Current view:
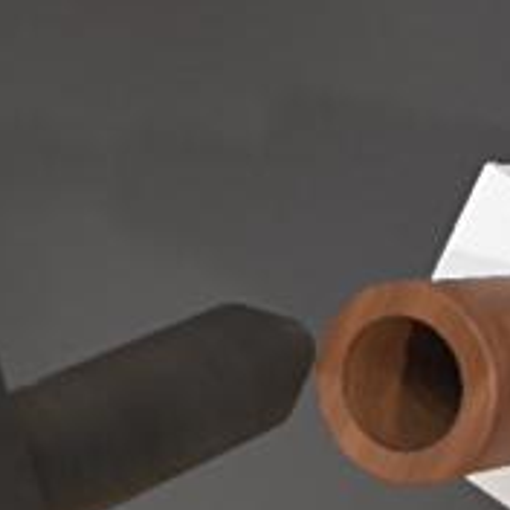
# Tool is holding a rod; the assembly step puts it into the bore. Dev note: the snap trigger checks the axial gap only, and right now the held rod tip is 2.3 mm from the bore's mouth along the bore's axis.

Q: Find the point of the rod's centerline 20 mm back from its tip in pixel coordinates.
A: [171, 400]
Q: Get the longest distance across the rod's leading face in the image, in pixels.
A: 60
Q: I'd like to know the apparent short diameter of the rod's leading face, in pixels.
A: 45
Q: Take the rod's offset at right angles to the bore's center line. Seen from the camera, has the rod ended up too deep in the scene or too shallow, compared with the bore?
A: Too deep
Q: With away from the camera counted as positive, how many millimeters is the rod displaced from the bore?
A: 11 mm
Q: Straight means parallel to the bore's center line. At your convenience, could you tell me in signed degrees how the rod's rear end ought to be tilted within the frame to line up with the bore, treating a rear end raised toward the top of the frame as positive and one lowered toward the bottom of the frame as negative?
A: +11.6°
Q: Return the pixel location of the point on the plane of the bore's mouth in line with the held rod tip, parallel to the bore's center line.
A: [303, 345]
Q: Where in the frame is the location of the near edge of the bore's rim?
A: [462, 377]
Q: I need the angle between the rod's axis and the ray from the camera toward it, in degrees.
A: 40.2
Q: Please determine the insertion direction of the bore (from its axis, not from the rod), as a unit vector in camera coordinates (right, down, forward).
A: [0.69, 0.01, 0.72]
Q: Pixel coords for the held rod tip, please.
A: [291, 346]
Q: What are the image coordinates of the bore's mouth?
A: [400, 383]
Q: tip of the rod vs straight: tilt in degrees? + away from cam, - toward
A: -5.2°
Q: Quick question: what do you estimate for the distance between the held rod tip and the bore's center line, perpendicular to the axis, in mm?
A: 12
